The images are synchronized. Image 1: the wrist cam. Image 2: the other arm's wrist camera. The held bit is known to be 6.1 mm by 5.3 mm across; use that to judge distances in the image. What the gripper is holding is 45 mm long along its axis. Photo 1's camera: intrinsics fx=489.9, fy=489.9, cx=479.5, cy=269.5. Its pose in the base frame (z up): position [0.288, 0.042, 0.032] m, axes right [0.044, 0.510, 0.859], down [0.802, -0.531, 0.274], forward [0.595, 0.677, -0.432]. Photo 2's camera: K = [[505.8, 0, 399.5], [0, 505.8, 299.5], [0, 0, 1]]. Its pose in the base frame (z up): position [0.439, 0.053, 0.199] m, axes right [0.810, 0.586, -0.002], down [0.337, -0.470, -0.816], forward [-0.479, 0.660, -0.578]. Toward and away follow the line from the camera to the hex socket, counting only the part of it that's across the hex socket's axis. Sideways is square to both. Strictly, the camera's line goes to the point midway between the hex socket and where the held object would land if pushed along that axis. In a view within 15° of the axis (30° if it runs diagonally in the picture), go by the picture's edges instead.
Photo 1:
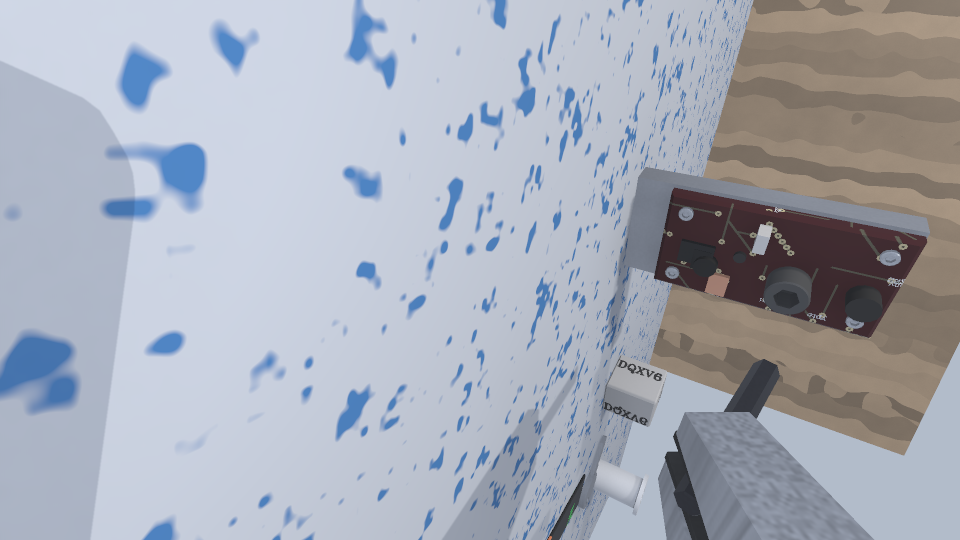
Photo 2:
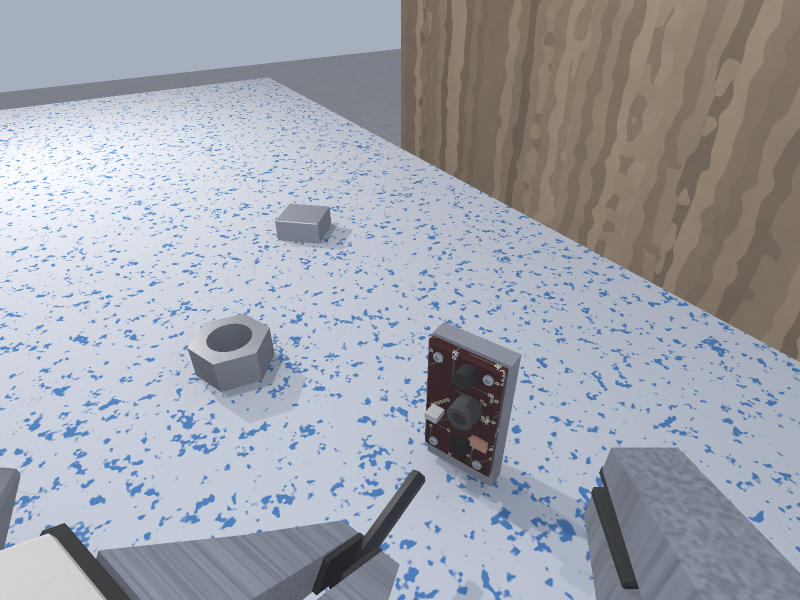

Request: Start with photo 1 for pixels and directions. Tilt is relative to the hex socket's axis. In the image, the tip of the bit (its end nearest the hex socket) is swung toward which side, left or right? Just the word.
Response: right
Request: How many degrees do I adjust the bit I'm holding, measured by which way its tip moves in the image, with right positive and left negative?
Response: -11°
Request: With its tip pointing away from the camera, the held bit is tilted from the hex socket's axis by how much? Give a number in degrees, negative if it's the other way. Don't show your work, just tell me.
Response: 3
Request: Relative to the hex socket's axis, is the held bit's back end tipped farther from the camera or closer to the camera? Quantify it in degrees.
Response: 3° closer
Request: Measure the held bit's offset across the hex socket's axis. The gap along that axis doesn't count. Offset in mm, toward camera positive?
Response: -0.9 mm
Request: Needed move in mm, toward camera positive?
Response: 0.9 mm
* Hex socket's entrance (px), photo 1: [786, 299]
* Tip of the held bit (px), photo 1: [767, 368]
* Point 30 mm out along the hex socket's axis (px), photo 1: [775, 371]
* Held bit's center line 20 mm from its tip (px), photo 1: [736, 420]
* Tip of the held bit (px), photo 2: [419, 474]
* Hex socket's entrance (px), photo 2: [458, 419]
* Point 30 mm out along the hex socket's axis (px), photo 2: [414, 473]
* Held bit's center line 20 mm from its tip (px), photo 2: [385, 523]
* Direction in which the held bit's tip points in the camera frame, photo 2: [0.59, -0.62, 0.52]
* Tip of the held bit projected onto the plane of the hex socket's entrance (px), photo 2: [460, 423]
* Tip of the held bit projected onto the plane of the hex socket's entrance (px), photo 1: [778, 300]
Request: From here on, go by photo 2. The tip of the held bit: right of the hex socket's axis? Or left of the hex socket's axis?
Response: Right
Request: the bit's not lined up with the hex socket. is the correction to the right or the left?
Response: to the left
